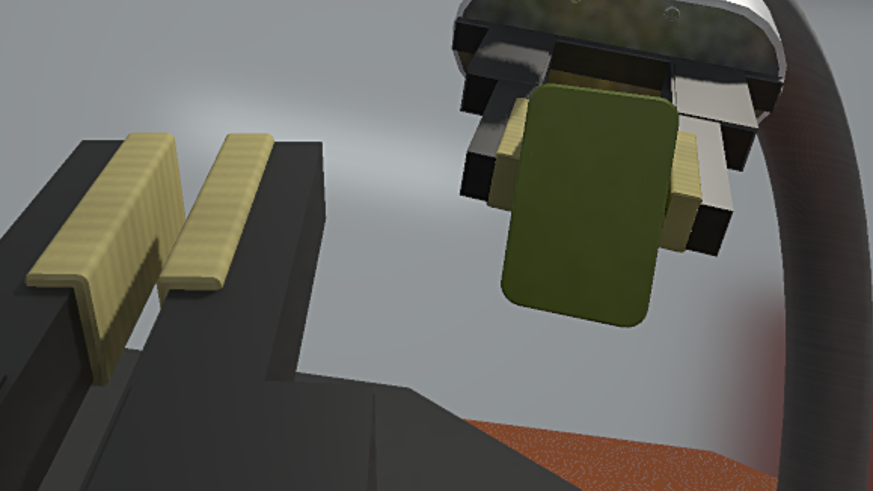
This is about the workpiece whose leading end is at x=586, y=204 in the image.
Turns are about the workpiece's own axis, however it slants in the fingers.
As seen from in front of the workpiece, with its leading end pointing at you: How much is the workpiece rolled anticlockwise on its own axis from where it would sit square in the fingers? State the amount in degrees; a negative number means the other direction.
+4.1

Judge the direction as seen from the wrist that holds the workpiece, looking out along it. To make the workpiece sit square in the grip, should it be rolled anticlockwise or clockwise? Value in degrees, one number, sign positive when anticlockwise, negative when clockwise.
+4.1

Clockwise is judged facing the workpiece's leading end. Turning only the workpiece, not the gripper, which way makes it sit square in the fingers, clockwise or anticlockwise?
clockwise
